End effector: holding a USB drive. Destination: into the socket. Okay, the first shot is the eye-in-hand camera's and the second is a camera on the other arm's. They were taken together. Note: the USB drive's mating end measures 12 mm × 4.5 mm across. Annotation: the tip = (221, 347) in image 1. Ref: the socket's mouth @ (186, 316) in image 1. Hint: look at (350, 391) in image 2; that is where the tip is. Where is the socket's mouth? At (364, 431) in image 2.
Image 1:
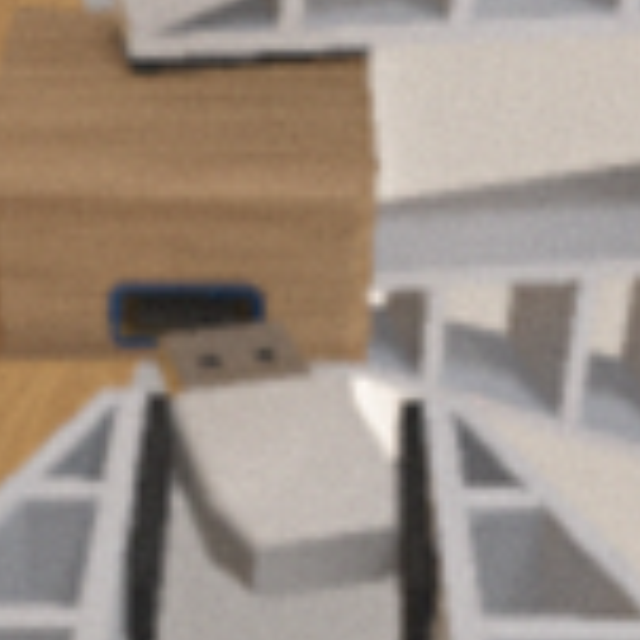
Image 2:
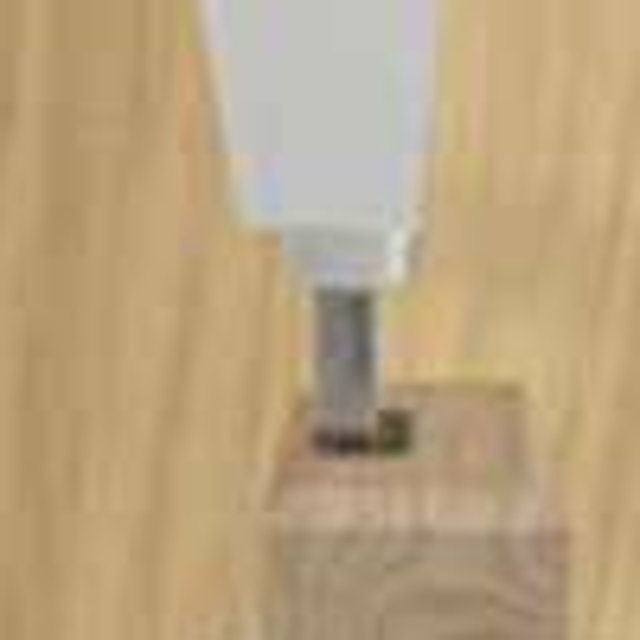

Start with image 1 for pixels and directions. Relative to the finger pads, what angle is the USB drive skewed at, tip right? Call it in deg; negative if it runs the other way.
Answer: -17
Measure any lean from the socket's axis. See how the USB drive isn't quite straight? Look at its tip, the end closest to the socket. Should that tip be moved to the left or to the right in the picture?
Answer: Right
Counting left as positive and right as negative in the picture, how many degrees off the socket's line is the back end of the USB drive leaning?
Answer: -16°
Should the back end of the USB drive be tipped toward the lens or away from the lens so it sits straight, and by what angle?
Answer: Away from the lens, 2°
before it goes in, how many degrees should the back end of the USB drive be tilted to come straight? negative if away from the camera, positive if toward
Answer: -2°
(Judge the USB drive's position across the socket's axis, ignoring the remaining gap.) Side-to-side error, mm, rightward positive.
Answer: 3 mm
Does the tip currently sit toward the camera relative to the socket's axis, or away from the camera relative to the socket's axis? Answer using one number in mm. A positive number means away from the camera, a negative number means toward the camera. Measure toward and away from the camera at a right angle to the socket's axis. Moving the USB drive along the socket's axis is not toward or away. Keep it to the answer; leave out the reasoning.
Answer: 1
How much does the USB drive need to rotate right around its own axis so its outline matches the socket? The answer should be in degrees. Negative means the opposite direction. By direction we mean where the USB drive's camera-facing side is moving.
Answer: -1
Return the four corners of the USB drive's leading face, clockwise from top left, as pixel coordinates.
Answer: (158, 334), (283, 319), (281, 359), (159, 375)
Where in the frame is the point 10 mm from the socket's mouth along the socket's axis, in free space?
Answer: (181, 374)
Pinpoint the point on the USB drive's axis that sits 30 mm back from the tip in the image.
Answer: (314, 537)
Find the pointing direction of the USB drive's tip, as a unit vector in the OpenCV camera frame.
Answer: [-0.25, -0.60, 0.76]
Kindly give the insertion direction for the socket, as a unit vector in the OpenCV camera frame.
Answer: [0.03, -0.62, 0.78]
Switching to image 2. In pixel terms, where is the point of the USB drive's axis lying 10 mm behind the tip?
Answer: (350, 265)
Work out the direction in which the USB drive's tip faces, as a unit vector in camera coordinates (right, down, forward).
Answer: [-0.01, 0.75, 0.66]
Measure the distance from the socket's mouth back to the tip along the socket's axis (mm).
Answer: 4 mm
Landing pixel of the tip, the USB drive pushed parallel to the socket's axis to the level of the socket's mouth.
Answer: (350, 442)
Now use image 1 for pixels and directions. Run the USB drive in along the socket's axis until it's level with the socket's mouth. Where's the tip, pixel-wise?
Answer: (222, 325)
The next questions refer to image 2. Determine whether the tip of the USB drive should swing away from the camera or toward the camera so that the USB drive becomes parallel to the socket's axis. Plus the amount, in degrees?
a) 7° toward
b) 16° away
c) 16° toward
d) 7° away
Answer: c
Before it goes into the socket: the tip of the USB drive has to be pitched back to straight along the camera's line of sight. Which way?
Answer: Toward the lens
